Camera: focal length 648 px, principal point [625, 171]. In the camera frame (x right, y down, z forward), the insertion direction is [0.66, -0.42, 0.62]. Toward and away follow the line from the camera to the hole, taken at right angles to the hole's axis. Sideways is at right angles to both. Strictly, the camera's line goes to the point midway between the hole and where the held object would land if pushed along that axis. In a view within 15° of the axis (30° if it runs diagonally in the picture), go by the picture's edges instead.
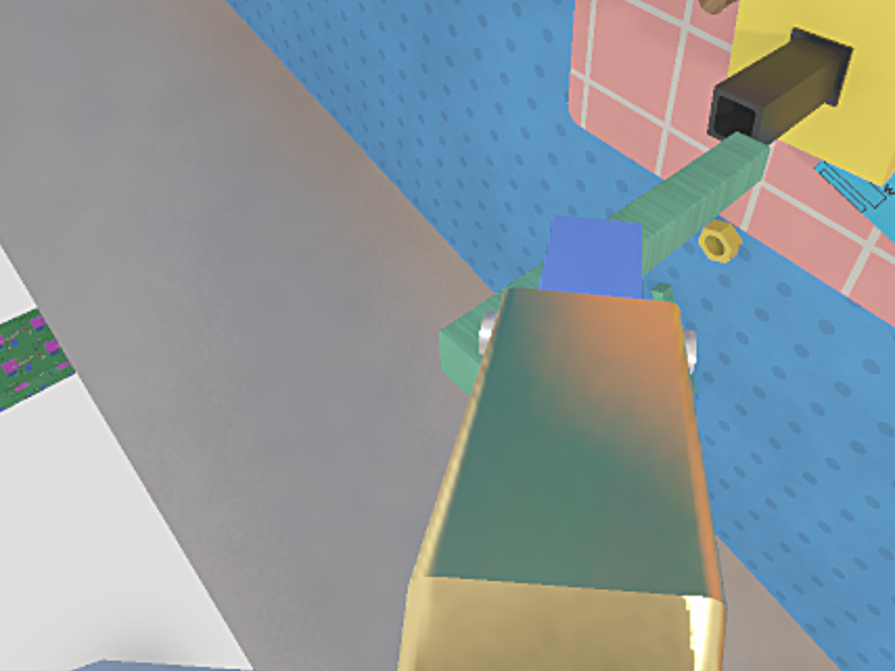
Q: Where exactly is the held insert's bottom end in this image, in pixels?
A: [748, 156]
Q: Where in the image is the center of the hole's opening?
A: [733, 121]
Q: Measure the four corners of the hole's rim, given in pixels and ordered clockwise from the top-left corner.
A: [718, 94], [756, 111], [748, 148], [712, 131]
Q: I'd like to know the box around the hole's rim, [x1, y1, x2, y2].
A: [712, 94, 756, 148]
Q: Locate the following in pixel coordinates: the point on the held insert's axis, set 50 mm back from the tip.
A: [610, 258]
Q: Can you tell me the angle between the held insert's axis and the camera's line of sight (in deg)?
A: 37°
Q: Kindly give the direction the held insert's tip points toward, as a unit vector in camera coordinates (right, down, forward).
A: [0.62, -0.38, 0.68]
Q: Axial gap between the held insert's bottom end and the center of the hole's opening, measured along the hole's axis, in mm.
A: 5.9 mm
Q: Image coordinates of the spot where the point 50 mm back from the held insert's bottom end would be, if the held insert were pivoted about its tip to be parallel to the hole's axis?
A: [601, 266]
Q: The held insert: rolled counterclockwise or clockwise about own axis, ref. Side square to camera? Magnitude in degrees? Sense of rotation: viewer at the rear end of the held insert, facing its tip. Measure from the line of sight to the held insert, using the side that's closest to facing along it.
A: counterclockwise, 32°
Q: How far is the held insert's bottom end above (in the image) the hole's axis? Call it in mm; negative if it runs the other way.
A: -8.6
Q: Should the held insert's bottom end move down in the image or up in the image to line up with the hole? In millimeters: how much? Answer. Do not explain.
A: up, 8.6 mm
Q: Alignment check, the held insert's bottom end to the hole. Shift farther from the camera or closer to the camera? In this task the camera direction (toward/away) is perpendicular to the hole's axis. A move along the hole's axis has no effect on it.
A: farther
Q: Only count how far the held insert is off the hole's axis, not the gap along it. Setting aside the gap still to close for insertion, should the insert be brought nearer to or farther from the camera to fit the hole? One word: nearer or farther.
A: farther
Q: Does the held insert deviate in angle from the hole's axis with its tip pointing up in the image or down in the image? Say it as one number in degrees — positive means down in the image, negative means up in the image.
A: 0
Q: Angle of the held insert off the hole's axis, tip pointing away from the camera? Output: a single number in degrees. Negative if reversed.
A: 4
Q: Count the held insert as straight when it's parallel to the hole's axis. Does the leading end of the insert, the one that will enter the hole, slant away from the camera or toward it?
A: away
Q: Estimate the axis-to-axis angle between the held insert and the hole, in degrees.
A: 4°
